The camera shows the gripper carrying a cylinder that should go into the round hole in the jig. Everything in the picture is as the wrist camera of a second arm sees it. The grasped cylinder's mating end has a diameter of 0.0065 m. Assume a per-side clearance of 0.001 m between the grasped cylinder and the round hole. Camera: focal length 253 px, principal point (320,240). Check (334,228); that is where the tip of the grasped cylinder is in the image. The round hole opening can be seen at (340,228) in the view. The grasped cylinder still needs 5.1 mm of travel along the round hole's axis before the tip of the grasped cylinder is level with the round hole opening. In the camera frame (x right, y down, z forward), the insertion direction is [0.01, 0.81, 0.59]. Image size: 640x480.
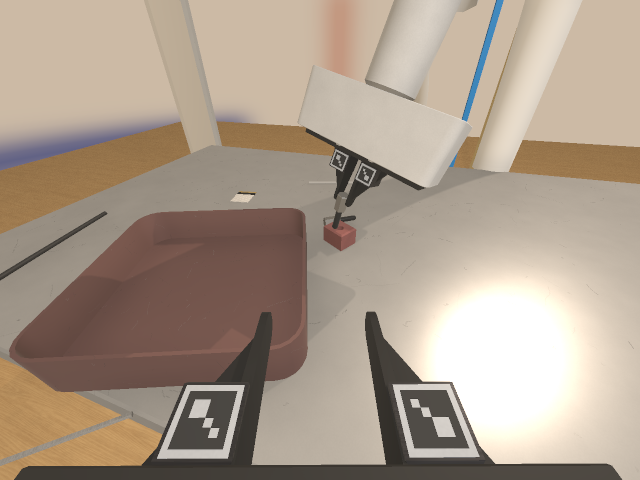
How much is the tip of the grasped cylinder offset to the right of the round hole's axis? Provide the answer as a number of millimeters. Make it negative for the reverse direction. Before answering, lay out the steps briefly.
Tip at (334,228), round hole at (340,228)
Gap along the axis ≈ 5.1 mm
Pushed straight in, it lands at (334,232)
Its miss has a component of 5.5 px to the left
Scale that way ≈ 0.91 px/mm
Offset = 5.5 / 0.91 = 6.0 mm
Final answer: -6.0

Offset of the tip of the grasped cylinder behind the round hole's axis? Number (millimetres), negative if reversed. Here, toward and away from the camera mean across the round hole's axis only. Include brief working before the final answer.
Tip at (334,228), round hole at (340,228)
Gap along the axis ≈ 5.1 mm
Pushed straight in, it lands at (334,232)
Its miss has a component of 4.3 px toward the viewer
Scale that way ≈ 0.5 px/mm
Offset = 4.3 / 0.5 = 8.6 mm
Final answer: -8.6

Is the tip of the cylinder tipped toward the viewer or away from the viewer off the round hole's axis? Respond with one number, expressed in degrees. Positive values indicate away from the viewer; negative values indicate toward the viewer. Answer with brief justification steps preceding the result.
Tip at (334,228)
30 mm back along its center line: (340,205)
If it were straight, that would be at (335,203)
The difference has a component of 1.6 px toward the viewer
At about 0.47 px/mm, that's 1.6 / 0.47 = 3.4 mm
Its rear end leans asin(3.4 / 30) = 7° that way, so its tip points away from the viewer
Final answer: +7

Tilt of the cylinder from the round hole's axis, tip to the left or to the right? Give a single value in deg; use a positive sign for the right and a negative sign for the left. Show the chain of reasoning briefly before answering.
Tip at (334,228)
30 mm back along its center line: (340,205)
If it were straight, that would be at (335,203)
The difference has a component of 5.7 px to the right
At about 1.0 px/mm, that's 5.7 / 1.0 = 5.7 mm
Its rear end leans asin(5.7 / 30) = 11° that way, so its tip points to the left
Final answer: -11

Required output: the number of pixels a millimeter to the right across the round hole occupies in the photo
0.9

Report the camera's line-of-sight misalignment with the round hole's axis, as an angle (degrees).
57°
